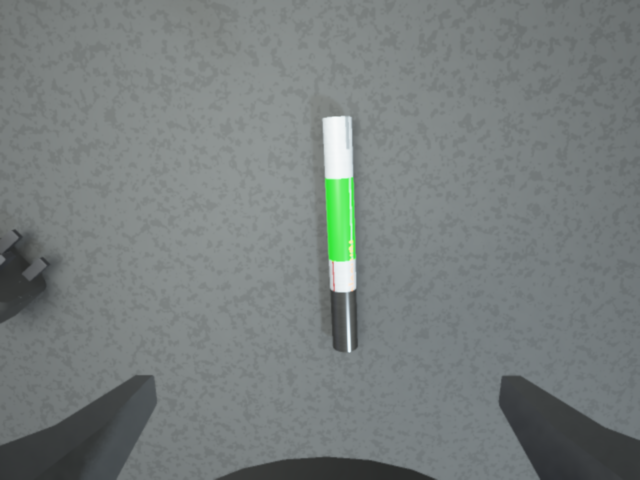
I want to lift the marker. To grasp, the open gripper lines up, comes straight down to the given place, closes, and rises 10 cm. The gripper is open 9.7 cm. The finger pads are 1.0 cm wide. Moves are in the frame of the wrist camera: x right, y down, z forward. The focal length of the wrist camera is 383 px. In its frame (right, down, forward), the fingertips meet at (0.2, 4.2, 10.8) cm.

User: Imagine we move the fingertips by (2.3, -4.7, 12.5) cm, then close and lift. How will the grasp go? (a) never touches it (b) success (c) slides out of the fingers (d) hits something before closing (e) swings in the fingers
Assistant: b

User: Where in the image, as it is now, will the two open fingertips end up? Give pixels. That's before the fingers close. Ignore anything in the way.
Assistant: (281, 232) and (441, 232)

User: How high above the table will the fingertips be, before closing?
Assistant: 0.3 cm

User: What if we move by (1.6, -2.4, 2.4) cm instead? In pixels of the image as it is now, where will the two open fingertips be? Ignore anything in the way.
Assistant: (231, 293) and (514, 293)

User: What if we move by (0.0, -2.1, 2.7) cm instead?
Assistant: (188, 299) and (463, 298)

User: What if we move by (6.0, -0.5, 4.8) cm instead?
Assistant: (351, 330) and (592, 330)
